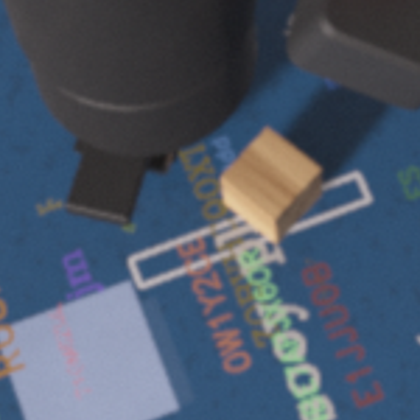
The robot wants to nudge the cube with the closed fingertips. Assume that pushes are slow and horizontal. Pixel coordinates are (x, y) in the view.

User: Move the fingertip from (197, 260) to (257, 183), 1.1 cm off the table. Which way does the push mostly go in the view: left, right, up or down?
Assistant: up

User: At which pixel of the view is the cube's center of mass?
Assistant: (272, 186)

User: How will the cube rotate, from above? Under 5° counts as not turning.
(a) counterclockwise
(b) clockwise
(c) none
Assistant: b
